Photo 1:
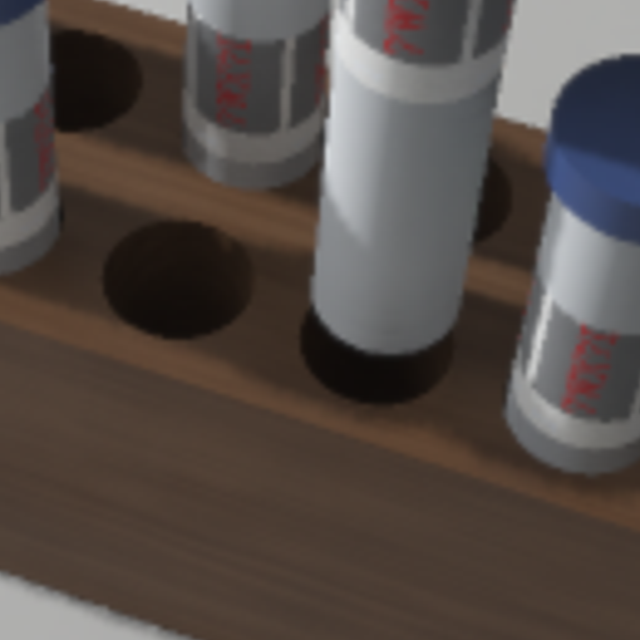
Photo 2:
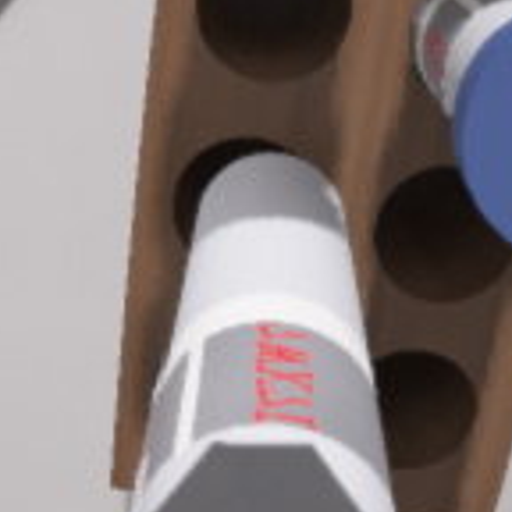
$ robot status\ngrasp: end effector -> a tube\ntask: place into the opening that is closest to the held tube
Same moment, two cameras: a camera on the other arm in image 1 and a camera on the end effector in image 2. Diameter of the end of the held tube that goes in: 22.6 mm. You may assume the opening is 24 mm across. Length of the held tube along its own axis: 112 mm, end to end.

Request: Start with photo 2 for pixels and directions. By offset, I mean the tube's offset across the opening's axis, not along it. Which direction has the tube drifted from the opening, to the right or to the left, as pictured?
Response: It has drifted to the right.
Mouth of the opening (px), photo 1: [376, 341]
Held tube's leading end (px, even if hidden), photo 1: [385, 298]
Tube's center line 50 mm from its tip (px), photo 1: [417, 70]
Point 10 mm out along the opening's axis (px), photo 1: [382, 301]
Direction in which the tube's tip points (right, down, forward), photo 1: [-0.06, 0.65, 0.76]
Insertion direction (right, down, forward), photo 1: [-0.06, 0.65, 0.76]
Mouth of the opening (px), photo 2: [246, 208]
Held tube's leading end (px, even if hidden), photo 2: [271, 222]
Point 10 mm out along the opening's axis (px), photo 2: [244, 229]
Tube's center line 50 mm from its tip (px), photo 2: [268, 366]
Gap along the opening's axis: 6.0 mm
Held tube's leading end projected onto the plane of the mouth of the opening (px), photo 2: [271, 209]
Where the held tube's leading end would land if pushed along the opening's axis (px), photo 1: [382, 321]

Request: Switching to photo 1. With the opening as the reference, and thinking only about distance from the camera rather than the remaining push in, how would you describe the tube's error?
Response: Further from the camera than the target

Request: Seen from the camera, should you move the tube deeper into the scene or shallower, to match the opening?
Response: Shallower
